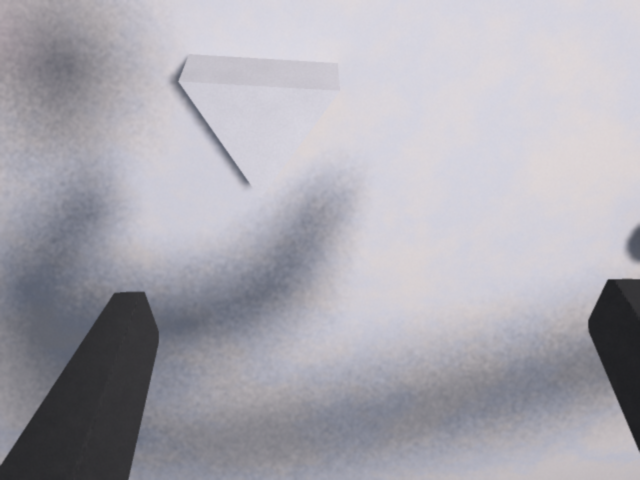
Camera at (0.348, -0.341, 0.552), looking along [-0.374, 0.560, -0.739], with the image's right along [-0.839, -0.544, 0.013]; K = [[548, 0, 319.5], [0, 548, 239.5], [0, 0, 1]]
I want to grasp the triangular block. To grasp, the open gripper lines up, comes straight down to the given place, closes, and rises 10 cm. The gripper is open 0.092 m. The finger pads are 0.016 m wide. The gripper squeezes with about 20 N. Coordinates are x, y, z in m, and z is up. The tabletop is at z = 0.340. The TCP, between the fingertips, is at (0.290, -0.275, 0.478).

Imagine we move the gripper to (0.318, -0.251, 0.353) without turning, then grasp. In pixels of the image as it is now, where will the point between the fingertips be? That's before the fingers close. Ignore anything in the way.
(250, 66)

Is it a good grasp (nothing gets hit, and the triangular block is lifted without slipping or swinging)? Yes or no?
Yes

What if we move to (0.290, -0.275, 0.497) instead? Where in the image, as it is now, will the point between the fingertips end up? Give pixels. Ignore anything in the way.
(383, 387)

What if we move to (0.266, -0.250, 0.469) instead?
(390, 365)

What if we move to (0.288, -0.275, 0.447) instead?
(370, 213)
